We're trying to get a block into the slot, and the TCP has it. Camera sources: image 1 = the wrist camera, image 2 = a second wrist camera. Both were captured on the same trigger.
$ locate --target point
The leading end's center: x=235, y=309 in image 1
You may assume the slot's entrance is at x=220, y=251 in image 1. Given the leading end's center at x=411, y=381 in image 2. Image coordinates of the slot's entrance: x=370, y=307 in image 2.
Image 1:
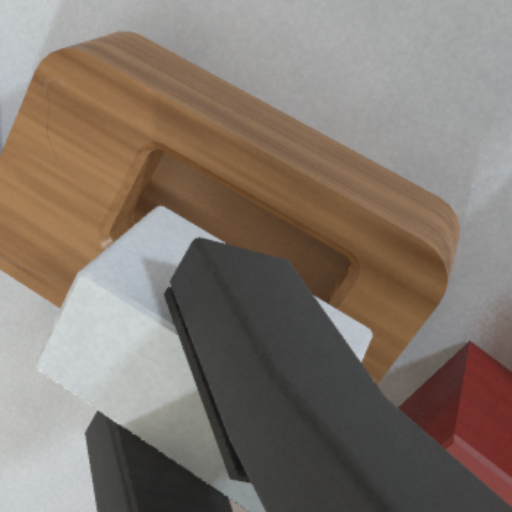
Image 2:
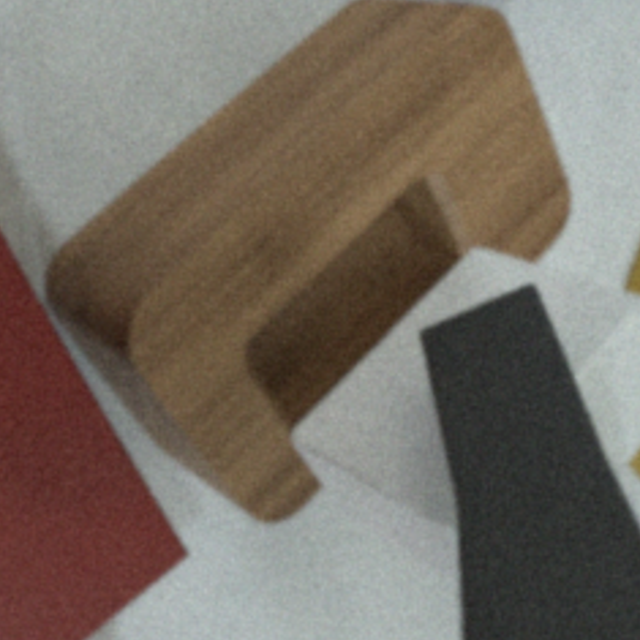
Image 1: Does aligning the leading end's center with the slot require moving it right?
no
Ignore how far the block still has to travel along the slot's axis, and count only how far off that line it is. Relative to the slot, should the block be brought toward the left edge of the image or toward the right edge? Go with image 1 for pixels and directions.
It should be brought toward the left edge.
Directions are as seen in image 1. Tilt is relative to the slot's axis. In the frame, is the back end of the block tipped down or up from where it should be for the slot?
down
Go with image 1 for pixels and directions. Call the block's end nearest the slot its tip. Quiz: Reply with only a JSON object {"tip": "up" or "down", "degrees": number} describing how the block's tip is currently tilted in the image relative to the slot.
{"tip": "up", "degrees": 2}
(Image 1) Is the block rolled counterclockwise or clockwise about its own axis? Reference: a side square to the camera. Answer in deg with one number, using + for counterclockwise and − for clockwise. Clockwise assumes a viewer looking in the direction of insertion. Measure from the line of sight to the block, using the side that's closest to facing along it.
4
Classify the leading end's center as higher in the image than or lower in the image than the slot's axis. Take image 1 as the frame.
lower
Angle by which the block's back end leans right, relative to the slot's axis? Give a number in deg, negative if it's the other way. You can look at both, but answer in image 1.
-1
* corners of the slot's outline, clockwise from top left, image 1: x=149, y=146, x=354, y=265, x=291, y=356, x=102, y=240
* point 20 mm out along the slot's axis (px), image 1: x=175, y=301
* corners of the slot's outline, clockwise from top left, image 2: x=247, y=351, x=431, y=174, x=475, y=270, x=308, y=442
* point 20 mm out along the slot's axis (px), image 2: x=491, y=359
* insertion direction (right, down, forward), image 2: [-0.60, -0.29, 0.74]
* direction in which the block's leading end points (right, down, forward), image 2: [-0.58, -0.26, 0.77]
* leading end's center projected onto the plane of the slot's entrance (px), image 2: x=334, y=344
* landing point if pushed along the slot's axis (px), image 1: x=261, y=275
